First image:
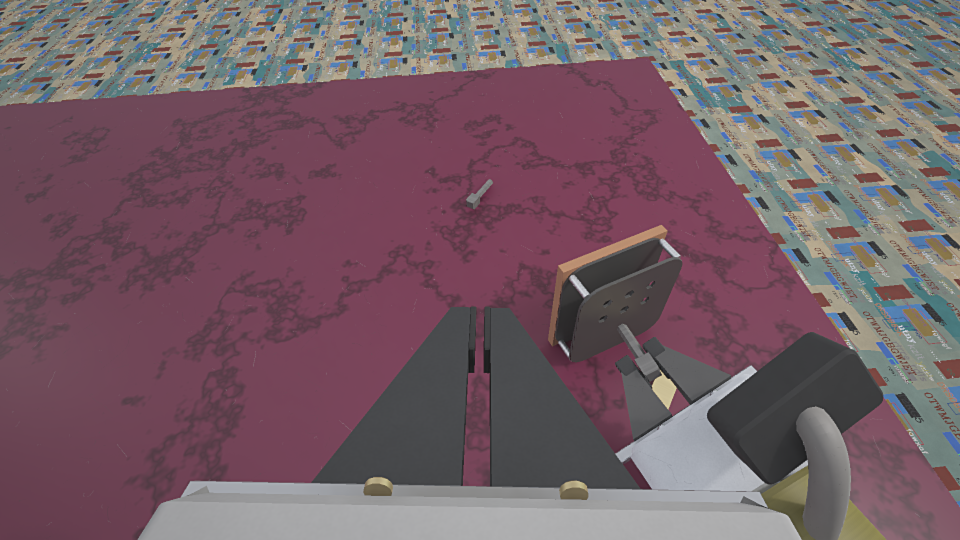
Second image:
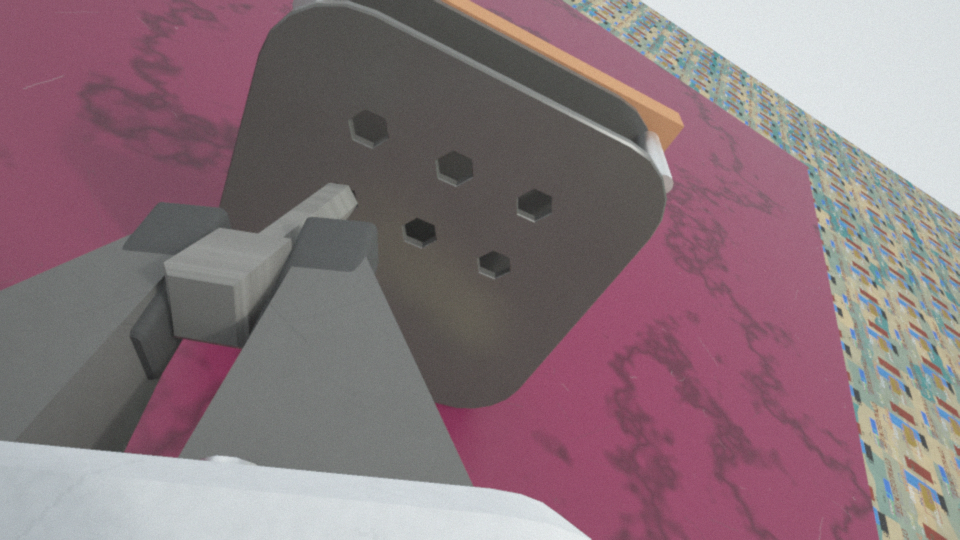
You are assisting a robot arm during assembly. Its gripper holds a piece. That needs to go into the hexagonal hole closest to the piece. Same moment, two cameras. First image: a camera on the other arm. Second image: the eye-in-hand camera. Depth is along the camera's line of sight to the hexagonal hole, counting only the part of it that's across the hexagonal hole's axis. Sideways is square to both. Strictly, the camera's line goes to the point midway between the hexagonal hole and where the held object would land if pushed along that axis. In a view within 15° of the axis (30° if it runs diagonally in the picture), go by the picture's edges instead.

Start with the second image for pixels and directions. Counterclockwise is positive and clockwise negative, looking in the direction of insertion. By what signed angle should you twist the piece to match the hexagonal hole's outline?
-22°
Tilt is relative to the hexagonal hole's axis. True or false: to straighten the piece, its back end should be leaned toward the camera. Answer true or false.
false
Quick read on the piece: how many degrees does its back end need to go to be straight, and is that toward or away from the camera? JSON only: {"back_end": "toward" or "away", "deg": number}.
{"back_end": "away", "deg": 12}
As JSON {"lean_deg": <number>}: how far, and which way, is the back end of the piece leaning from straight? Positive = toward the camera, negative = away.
{"lean_deg": 12}
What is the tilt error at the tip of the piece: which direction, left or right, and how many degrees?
Right, 12°
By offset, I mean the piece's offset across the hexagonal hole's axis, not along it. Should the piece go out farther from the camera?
No
